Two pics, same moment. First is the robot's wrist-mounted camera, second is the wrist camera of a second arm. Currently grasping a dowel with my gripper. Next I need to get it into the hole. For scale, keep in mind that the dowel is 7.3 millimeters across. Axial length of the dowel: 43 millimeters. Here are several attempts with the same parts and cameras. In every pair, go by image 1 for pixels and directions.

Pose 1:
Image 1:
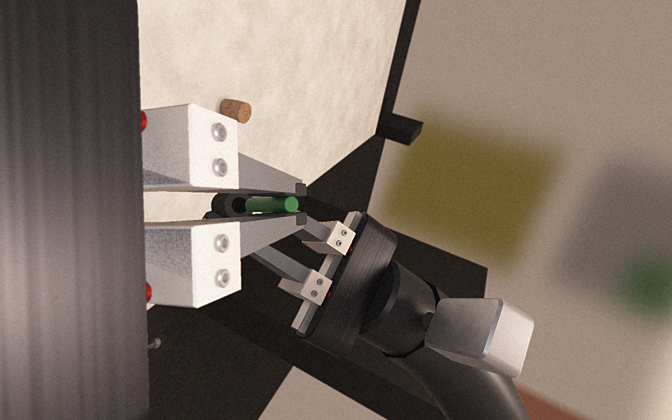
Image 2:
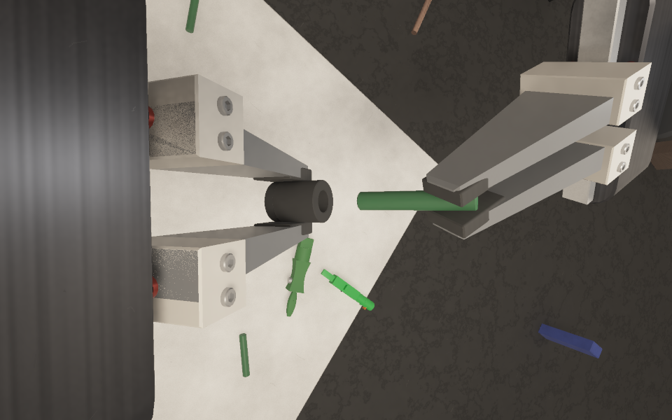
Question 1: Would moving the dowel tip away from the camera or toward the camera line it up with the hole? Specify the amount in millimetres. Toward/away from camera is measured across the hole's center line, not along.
0 mm

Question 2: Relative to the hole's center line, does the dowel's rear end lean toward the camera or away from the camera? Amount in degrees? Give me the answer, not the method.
0°

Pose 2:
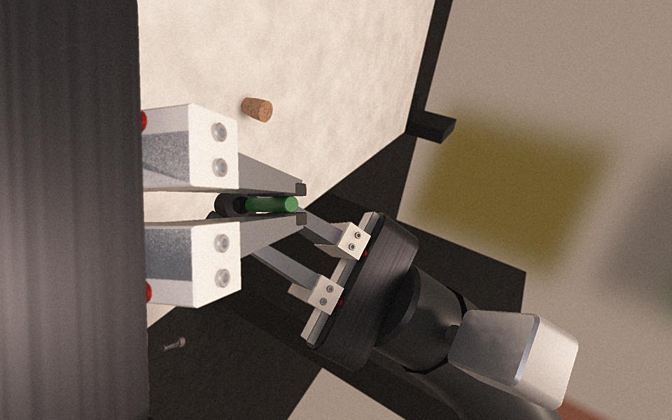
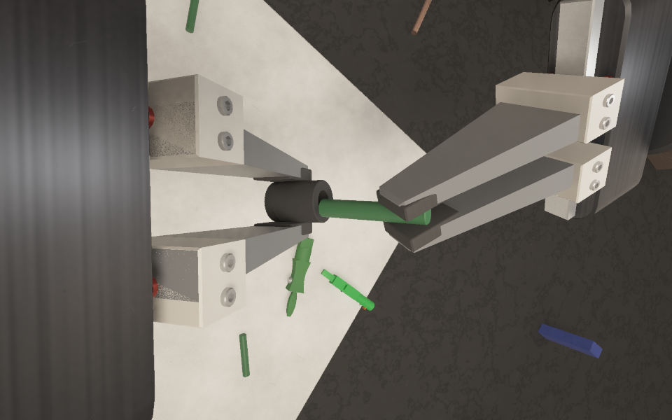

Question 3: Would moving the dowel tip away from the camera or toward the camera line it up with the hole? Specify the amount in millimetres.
toward, 5 mm

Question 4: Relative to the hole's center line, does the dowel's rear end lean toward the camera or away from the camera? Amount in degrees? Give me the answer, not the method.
away, 5°

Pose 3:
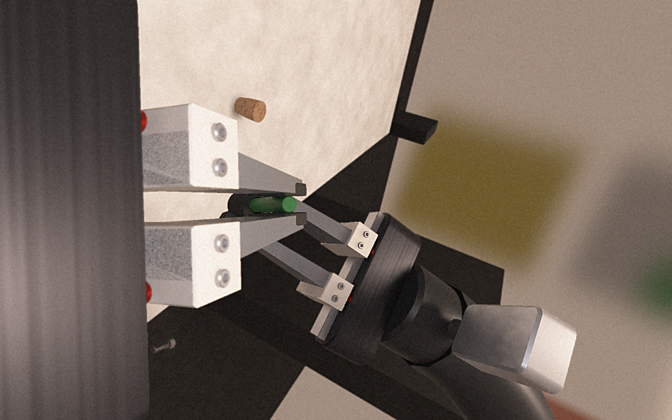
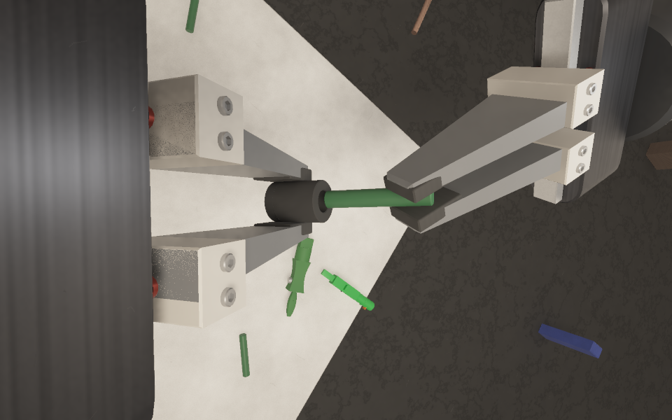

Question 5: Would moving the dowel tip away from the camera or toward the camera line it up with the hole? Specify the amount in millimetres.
away, 2 mm

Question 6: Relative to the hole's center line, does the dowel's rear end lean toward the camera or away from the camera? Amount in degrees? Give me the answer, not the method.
toward, 2°

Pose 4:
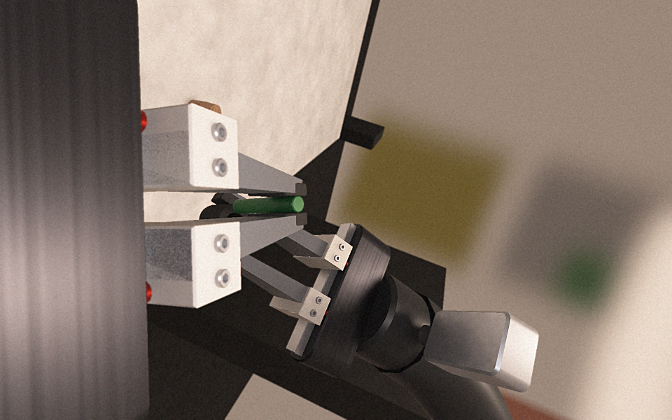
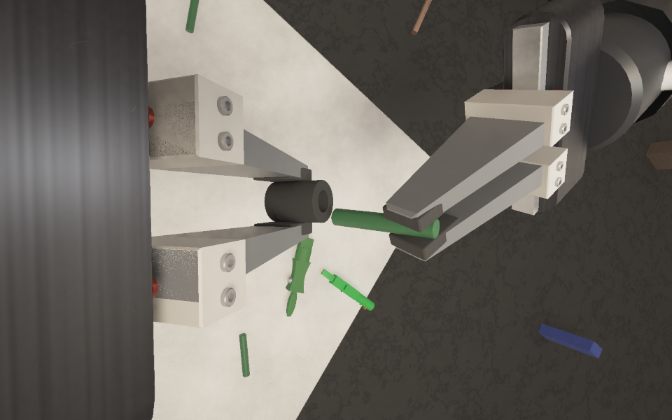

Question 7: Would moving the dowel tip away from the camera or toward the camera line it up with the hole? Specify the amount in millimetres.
0 mm

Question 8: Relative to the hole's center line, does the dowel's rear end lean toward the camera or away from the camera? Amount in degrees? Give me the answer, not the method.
away, 8°

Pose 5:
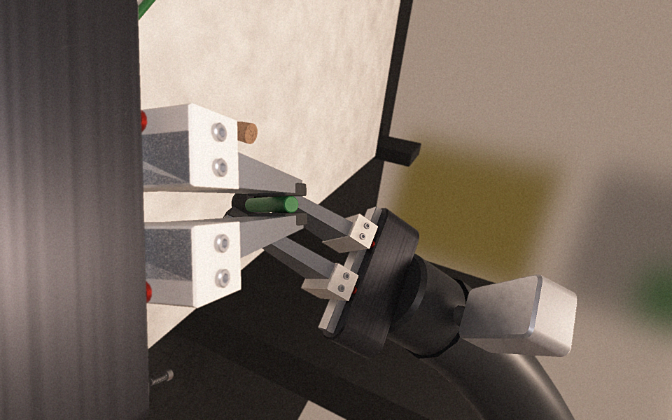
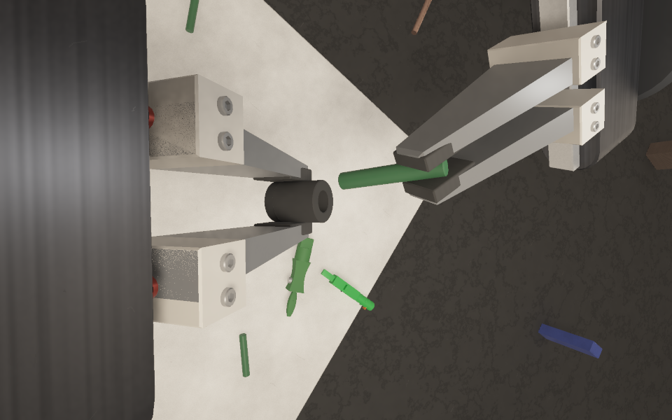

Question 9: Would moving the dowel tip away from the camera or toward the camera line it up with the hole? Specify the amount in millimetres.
away, 10 mm

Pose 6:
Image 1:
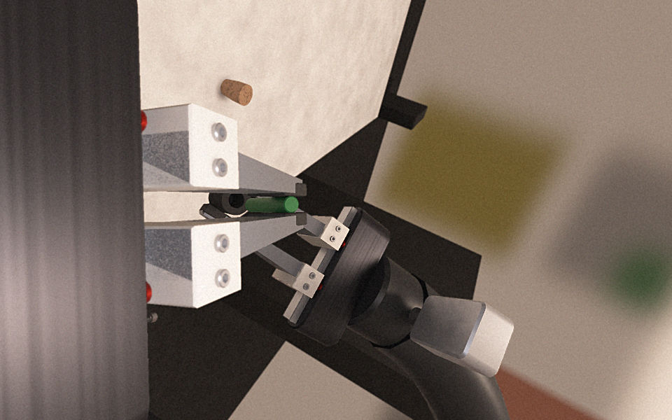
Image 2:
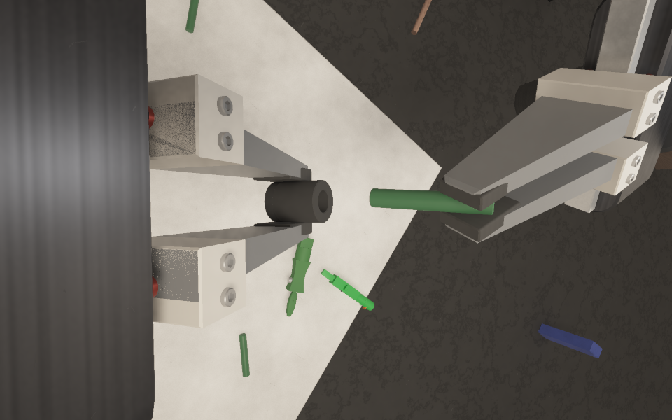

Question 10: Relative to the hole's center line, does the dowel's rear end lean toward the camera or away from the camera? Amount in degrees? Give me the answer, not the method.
toward, 1°
